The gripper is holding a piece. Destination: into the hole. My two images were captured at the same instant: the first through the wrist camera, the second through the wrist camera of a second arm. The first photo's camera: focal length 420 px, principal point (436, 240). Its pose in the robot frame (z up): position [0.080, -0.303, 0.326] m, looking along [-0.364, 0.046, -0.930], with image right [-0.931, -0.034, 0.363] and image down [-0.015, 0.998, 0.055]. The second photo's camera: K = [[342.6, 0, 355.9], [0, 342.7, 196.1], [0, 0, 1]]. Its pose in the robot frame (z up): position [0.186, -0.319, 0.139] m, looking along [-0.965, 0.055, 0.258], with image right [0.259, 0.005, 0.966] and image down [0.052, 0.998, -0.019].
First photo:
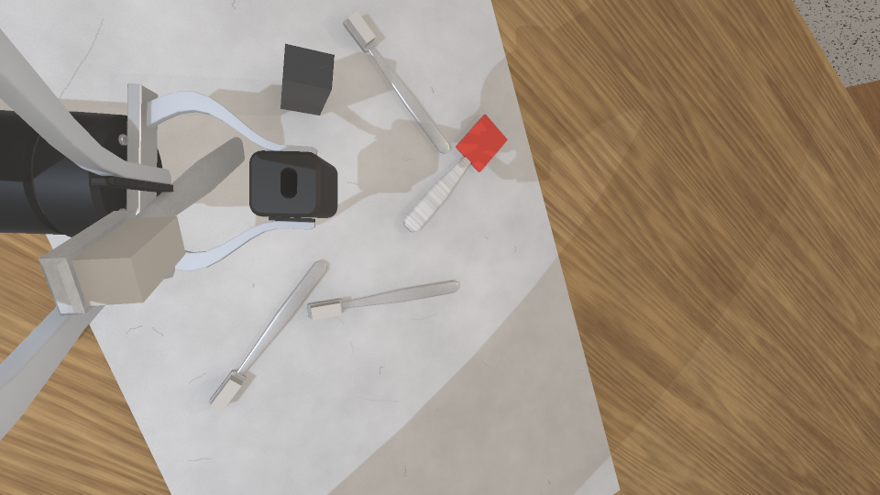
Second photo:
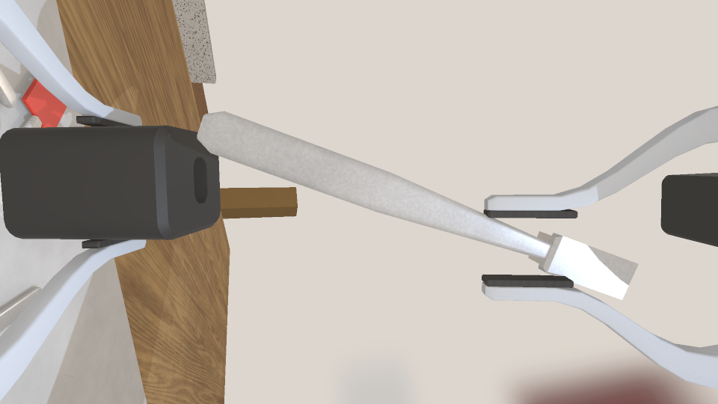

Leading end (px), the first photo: (240, 148)
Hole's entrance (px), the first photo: (288, 183)
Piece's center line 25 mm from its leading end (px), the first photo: (224, 161)
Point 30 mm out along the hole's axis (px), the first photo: (264, 176)
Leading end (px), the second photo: (201, 126)
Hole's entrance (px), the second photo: (200, 180)
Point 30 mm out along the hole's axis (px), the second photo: (298, 179)
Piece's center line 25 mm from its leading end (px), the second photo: (298, 161)
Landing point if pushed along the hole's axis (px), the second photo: (162, 127)
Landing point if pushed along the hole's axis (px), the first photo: (249, 152)
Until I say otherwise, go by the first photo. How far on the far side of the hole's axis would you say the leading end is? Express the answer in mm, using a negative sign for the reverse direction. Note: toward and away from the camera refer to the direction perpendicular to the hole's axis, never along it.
+21.0
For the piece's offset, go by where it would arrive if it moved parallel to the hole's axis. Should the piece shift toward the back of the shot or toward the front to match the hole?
Toward the front
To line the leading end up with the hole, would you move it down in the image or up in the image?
Down
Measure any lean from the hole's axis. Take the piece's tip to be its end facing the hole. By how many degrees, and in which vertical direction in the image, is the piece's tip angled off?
16° up
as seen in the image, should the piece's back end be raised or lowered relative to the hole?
it should be raised.
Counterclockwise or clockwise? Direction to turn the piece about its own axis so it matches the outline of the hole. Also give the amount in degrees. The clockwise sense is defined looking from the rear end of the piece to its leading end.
2° clockwise
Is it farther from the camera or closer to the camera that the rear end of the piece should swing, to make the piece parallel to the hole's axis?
Farther
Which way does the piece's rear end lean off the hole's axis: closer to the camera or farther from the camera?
Closer
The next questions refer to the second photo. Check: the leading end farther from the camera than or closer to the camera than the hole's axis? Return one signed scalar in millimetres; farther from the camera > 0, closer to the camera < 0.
-16.8
